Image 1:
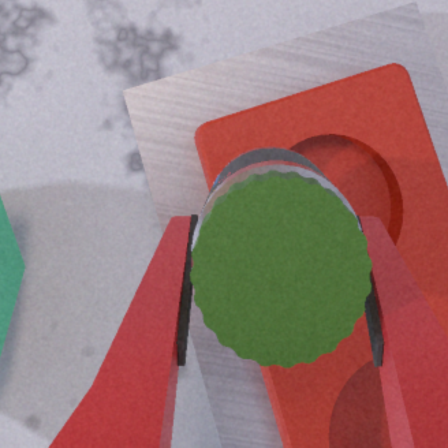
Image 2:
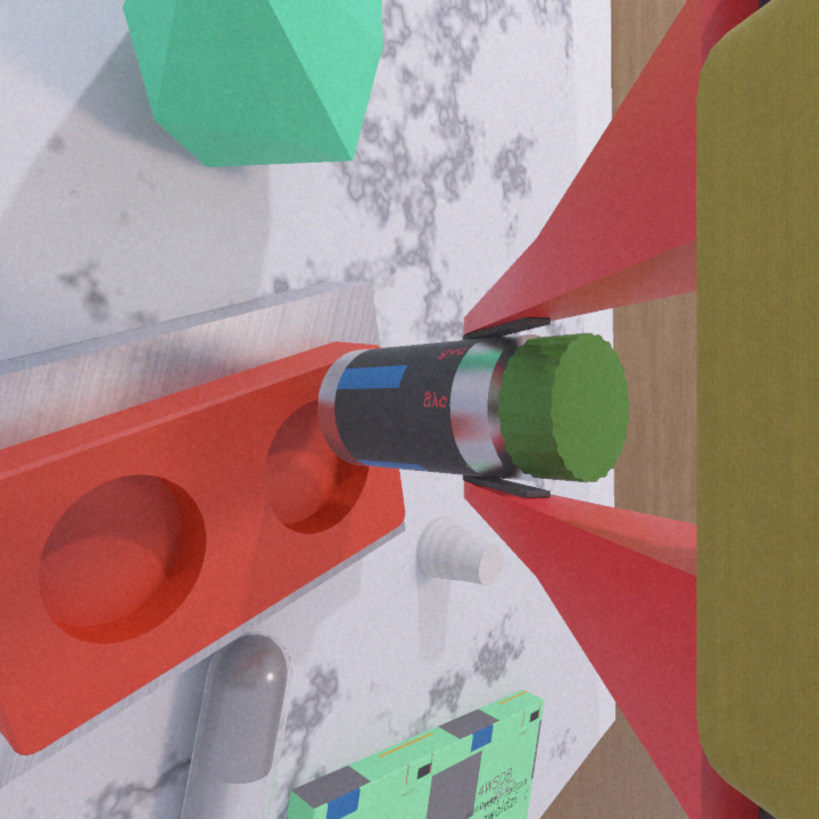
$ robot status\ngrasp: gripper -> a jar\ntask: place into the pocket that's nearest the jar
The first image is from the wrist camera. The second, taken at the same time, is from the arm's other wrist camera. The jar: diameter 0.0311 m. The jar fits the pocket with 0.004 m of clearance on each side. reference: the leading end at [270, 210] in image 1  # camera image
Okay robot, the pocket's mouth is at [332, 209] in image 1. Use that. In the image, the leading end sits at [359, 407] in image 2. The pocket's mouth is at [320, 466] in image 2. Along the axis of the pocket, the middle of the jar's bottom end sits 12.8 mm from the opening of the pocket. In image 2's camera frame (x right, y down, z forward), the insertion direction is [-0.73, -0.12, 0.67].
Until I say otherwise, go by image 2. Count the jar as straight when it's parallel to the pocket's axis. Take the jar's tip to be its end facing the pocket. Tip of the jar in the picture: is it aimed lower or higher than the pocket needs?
lower
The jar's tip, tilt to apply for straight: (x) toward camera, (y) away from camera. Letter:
x
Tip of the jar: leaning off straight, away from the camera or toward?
Away
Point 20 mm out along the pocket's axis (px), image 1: [350, 215]
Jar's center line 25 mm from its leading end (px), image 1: [273, 225]
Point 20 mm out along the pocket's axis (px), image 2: [369, 480]
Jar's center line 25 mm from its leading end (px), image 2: [425, 407]
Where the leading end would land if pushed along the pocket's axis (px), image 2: [328, 402]
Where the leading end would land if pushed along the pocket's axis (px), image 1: [263, 206]
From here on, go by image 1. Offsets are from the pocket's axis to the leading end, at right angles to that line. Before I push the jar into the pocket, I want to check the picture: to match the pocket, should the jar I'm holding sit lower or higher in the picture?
lower
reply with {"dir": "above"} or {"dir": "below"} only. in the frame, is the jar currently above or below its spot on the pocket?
{"dir": "above"}
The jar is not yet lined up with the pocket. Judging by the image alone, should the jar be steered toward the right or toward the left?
Toward the right
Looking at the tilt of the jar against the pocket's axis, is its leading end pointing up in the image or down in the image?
Up
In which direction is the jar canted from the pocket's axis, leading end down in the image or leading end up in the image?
Up
